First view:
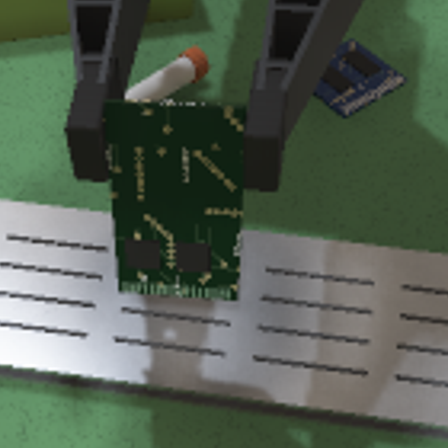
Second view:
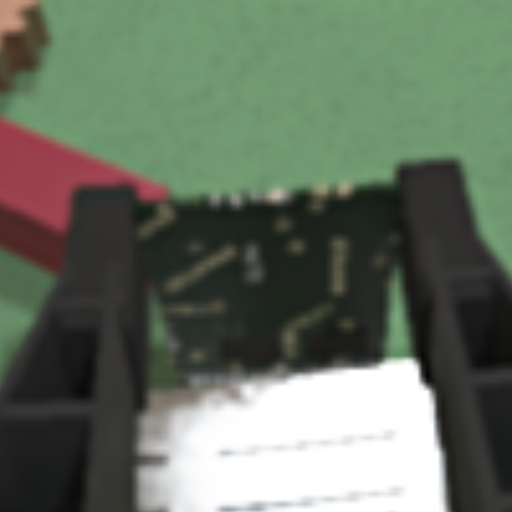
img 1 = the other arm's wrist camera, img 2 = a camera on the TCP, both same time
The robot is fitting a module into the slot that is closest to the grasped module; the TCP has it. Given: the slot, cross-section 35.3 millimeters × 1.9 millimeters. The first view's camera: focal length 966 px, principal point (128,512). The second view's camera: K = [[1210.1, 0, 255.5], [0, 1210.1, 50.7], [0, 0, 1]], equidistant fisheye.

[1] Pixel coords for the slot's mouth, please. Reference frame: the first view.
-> (169,346)

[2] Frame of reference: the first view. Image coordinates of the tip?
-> (178,295)

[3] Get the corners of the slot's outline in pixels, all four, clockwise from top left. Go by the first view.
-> (114,336), (225,351), (224,356), (113,341)

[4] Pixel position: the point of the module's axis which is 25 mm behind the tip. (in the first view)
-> (176,221)

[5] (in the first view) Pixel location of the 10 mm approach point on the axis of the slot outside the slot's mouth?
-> (169,325)

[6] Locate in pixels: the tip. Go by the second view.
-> (281,376)

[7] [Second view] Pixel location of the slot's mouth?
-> (307,444)

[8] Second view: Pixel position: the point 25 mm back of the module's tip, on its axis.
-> (276,311)

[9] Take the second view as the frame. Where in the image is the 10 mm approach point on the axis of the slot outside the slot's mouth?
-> (302,417)

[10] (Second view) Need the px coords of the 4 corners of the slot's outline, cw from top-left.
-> (213,450), (401,429), (402,437), (214,458)

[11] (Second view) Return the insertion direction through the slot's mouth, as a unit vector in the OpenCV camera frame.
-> [0.13, 0.75, 0.65]

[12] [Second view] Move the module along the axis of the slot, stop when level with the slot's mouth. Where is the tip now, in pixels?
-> (296,446)

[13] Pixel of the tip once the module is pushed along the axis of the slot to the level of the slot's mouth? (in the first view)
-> (176,347)

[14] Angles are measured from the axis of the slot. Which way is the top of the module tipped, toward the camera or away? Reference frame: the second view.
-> toward

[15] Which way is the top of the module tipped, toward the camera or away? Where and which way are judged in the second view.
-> toward
